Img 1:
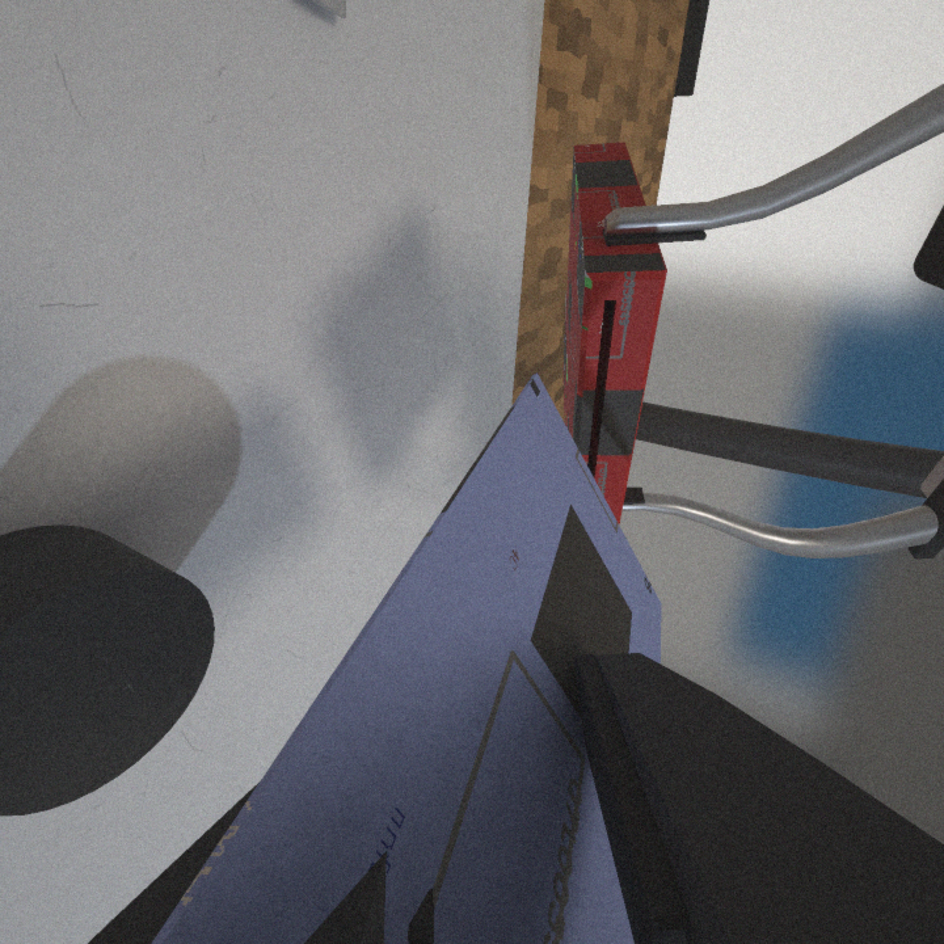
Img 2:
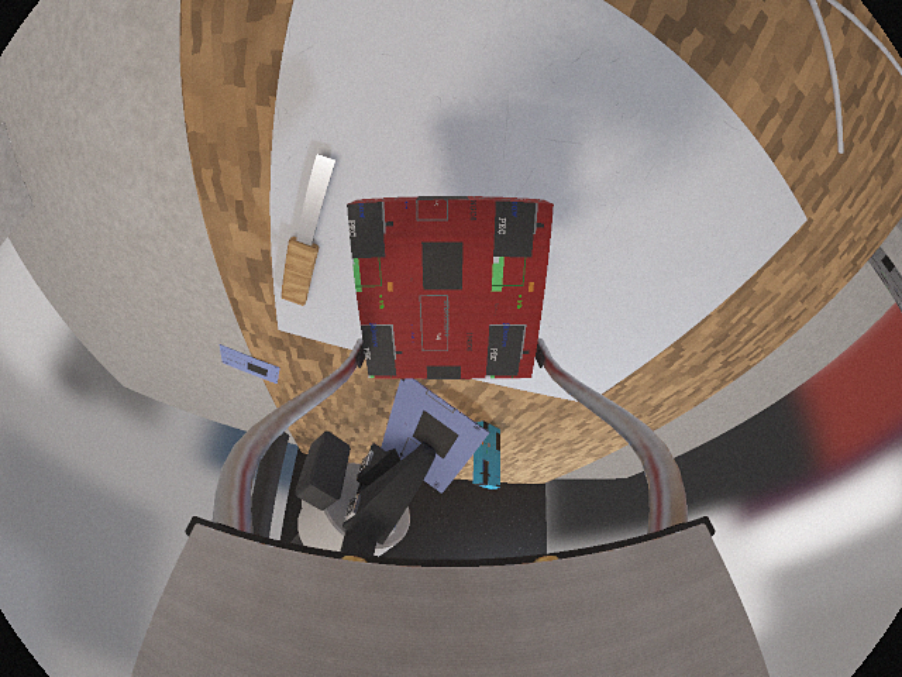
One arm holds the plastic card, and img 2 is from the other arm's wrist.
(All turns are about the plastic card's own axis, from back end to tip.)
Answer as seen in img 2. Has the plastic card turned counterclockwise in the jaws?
No
